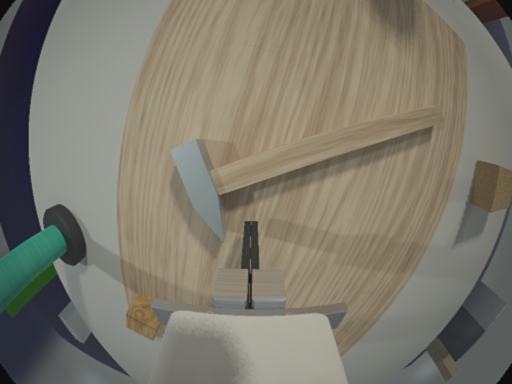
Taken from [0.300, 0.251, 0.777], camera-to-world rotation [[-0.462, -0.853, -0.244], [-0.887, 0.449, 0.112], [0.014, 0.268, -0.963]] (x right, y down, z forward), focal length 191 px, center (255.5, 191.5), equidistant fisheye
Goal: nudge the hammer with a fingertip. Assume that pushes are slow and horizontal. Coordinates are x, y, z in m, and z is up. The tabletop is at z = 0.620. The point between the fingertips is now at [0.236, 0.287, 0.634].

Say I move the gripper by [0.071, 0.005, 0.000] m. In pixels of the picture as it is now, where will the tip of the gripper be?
[202, 157]

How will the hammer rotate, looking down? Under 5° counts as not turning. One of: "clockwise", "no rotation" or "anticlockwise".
clockwise

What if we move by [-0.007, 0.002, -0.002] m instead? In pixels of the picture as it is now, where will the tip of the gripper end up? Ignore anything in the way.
[253, 236]
